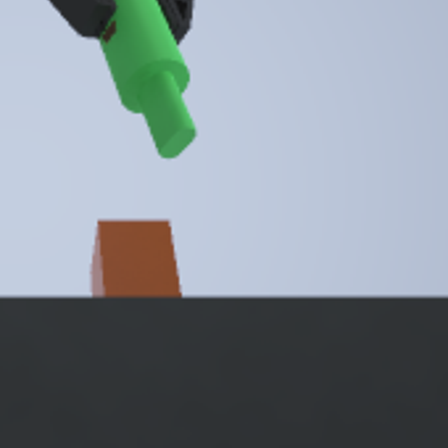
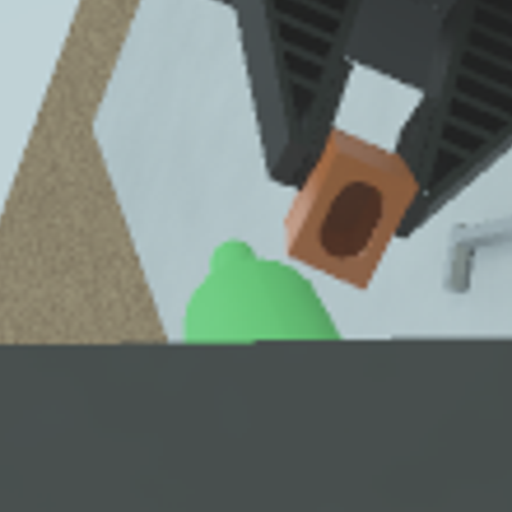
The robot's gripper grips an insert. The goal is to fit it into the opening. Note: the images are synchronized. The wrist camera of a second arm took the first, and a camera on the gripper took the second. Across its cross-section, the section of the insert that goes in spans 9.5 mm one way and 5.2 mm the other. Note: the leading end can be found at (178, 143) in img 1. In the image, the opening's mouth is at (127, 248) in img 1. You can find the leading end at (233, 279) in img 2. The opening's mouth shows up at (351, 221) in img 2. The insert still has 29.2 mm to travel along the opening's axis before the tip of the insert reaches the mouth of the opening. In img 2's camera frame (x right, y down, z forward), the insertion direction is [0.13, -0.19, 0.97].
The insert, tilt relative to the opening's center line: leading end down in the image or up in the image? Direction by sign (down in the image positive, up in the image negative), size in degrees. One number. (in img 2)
-4
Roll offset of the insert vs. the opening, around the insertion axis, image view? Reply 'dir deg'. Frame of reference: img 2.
ccw 27
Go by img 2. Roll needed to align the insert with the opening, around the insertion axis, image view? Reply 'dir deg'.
cw 27
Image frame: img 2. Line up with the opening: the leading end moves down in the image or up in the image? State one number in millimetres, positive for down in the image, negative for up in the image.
-0.5
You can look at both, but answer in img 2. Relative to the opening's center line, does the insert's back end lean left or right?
Right
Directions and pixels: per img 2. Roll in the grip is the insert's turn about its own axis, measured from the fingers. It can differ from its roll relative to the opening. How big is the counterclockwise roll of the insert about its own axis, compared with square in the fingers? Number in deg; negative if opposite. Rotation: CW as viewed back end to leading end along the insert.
3
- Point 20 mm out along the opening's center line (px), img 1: (117, 157)
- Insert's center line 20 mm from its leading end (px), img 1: (149, 75)
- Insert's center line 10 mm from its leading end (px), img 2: (245, 310)
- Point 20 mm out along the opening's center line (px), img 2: (362, 259)
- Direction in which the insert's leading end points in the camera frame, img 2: [-0.02, -0.26, 0.97]
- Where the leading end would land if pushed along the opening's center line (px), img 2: (238, 221)
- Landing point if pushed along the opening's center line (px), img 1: (201, 268)
